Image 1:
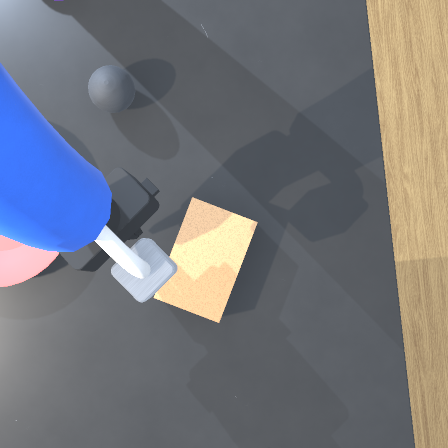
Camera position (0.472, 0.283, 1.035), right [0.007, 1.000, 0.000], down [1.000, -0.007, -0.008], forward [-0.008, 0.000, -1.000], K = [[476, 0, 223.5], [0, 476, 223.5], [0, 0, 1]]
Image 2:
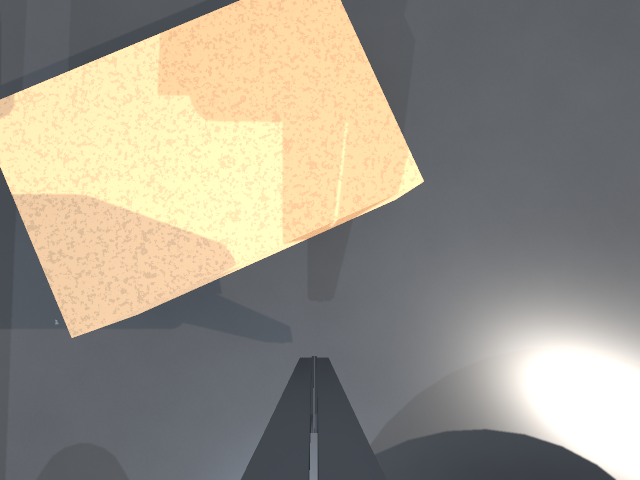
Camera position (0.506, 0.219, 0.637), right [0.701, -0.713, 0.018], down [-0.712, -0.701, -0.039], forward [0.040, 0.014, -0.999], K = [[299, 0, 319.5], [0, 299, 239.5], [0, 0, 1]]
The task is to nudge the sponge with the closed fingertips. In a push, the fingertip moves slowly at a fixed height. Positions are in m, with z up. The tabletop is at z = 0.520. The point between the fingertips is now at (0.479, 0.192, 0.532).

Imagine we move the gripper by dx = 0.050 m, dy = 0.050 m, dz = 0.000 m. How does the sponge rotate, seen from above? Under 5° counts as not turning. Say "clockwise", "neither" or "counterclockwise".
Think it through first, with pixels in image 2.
The push goes from (314, 363) to (313, 160).
In image 2, it goes mostly up.
The center of mass is at (219, 161). Projected to the push's height, it's at (222, 164).
The push's line passes right of the center of mass.
Pushing up, right of the center of mass, turns it counterclockwise.
Answer: counterclockwise

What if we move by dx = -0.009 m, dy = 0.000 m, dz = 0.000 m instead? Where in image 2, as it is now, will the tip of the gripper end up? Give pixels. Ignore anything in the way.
(295, 383)
